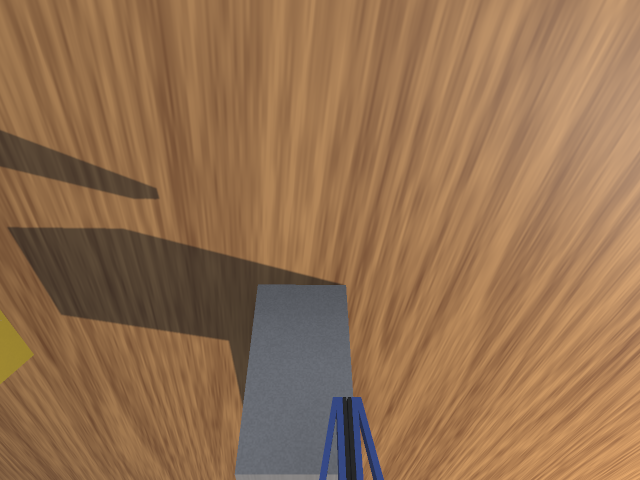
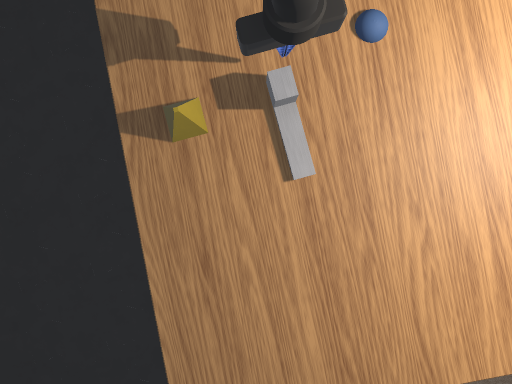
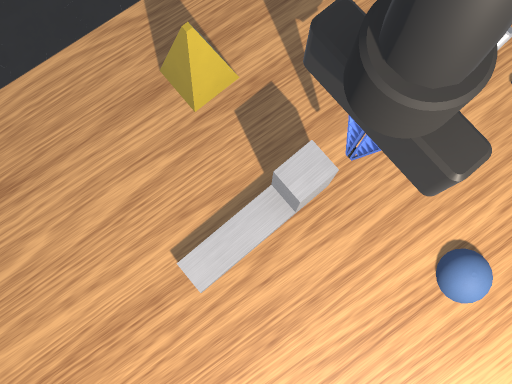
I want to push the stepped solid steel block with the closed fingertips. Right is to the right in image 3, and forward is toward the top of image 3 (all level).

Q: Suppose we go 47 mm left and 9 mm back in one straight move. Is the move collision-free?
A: No
